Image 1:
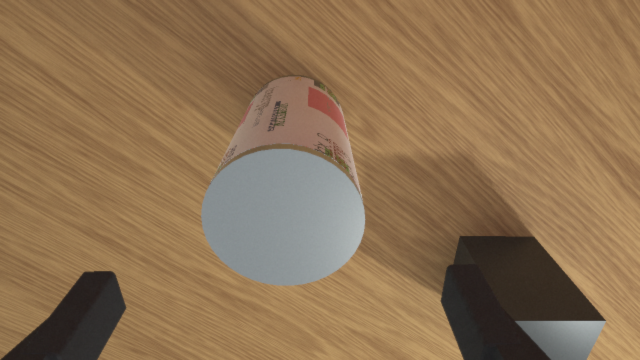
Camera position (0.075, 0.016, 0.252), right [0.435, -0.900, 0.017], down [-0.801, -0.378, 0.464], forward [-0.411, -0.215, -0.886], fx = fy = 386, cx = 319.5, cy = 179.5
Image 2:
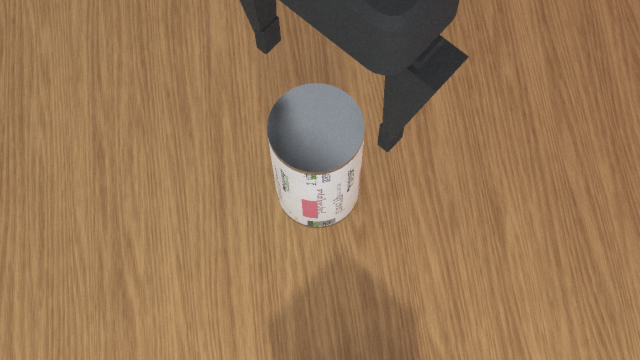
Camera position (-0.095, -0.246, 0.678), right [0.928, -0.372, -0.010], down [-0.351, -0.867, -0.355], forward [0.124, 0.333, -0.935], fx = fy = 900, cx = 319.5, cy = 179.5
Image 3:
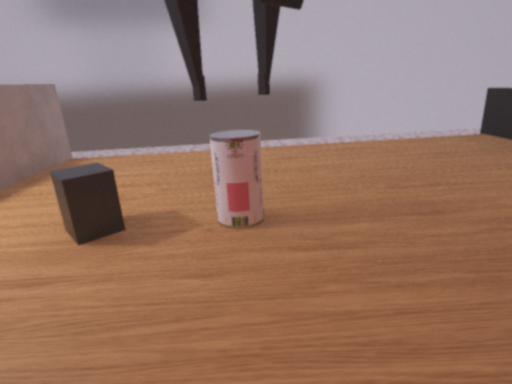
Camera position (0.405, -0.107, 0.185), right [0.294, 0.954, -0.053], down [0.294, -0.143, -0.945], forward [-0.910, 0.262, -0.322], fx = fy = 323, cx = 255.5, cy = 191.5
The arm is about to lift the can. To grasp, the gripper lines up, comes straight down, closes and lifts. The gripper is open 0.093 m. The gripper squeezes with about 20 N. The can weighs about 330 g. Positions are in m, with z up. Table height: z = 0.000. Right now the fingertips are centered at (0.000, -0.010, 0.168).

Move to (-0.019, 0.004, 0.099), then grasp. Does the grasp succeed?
No.

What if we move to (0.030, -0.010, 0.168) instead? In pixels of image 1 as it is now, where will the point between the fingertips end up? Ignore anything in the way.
(329, 206)
